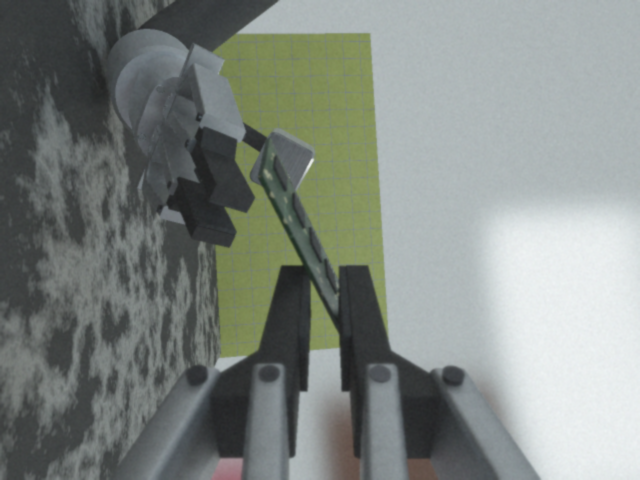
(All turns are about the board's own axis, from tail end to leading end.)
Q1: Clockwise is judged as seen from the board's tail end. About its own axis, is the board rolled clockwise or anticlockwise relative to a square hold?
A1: Anticlockwise
